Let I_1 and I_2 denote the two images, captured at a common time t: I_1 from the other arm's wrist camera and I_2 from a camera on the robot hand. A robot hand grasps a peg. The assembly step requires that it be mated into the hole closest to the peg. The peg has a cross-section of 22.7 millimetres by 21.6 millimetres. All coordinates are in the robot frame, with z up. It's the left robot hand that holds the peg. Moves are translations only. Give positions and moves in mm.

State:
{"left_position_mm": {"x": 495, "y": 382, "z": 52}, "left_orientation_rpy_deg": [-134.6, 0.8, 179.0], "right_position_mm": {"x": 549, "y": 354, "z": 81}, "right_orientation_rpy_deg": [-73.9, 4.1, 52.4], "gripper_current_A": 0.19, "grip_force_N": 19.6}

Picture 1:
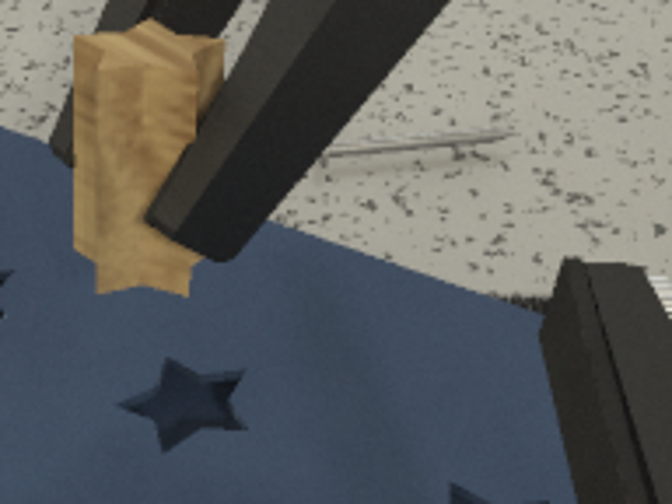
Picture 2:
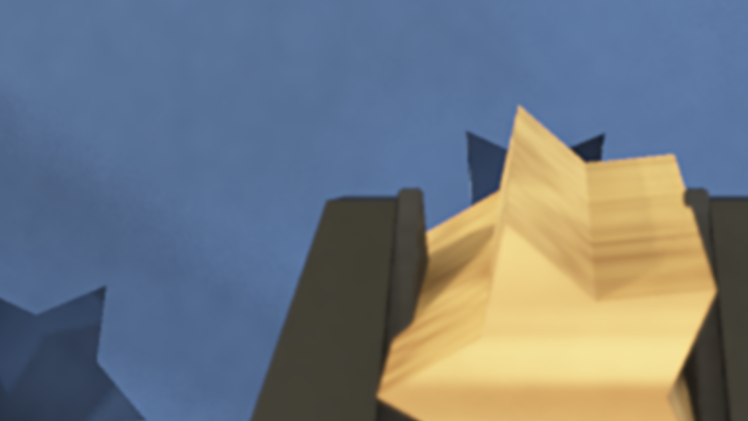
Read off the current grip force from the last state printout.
19.6 N

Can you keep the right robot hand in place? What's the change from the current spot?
{"x": 0, "y": 0, "z": 0}
